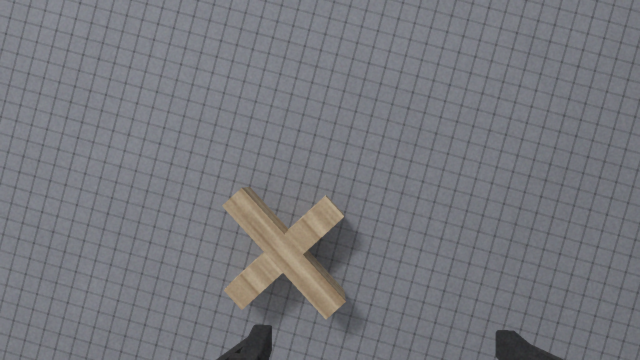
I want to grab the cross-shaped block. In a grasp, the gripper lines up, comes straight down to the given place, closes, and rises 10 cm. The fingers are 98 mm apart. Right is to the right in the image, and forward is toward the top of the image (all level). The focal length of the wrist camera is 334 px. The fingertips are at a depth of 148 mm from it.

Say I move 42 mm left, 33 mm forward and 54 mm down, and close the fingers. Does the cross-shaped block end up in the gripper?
Yes.
